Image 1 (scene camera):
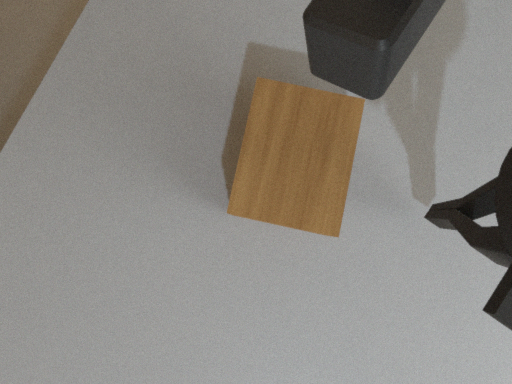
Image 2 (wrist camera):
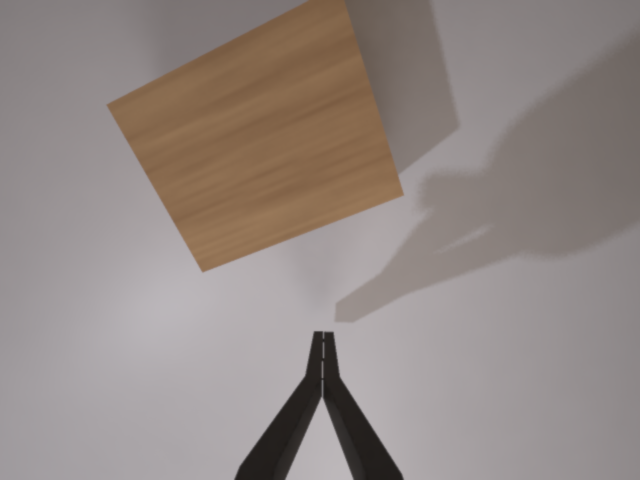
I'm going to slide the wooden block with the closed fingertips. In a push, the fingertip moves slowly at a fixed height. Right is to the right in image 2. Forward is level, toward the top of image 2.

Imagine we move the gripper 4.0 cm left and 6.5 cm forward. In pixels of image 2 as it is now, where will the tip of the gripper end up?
(233, 213)

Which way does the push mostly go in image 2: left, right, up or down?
up

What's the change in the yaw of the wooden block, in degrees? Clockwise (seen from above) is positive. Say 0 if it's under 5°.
20
